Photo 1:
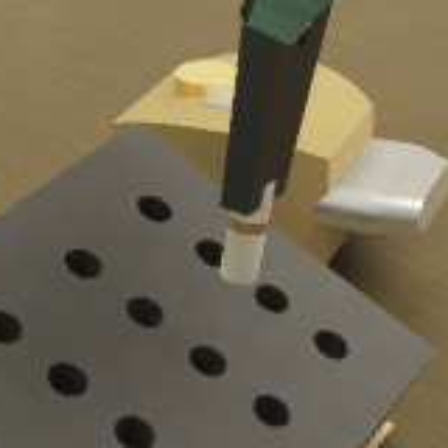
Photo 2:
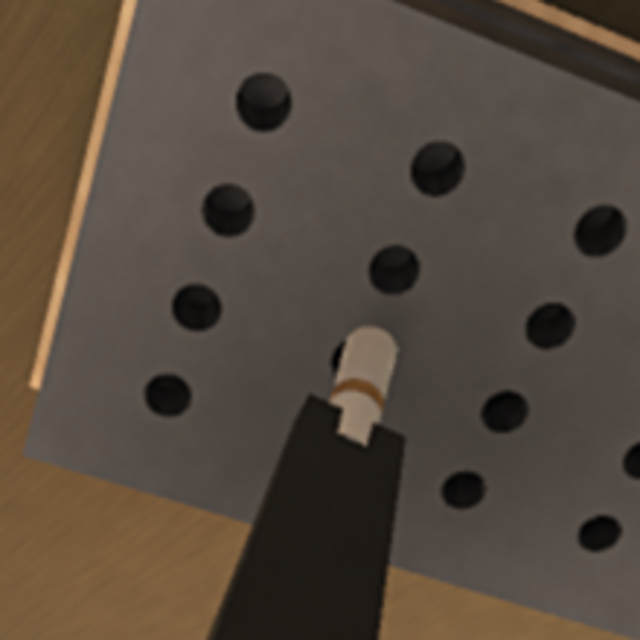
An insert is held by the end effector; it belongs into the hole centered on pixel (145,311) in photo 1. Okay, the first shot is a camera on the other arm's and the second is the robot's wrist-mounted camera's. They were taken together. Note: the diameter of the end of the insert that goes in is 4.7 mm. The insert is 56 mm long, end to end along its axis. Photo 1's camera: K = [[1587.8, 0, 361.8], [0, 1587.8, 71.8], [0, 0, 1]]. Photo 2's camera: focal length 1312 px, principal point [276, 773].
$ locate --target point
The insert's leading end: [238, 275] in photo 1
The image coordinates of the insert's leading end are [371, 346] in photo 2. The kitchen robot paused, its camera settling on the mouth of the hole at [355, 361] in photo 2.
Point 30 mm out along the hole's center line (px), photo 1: [239, 142]
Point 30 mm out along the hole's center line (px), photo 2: [370, 526]
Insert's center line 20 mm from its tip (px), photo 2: [328, 510]
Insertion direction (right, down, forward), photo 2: [0.00, -0.70, 0.71]
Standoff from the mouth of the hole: 12.2 mm
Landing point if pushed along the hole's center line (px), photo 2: [365, 288]
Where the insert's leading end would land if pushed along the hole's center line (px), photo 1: [200, 340]
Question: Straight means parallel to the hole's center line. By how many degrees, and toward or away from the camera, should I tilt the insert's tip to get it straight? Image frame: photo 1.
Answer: 11 degrees, away from the camera.
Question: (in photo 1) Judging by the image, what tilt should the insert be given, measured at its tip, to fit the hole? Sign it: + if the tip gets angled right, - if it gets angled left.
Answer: -17°
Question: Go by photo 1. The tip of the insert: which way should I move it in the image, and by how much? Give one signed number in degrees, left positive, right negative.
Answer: 17°
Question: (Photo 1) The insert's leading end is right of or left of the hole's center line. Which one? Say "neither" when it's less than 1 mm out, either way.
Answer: Right
